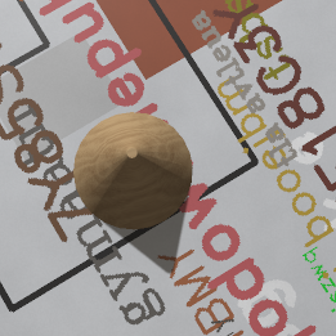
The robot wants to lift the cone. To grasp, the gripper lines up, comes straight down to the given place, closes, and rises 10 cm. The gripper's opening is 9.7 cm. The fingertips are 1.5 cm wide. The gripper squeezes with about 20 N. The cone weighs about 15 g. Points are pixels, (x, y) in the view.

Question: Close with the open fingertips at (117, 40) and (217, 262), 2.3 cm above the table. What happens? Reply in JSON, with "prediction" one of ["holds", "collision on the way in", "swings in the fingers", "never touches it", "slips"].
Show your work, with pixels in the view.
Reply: Way in: clear.
The fingers overlap it by 0.5 cm from their tips.
They meet a corner or a slope.
That's too steep for friction to hold.
Answer: {"prediction": "slips"}
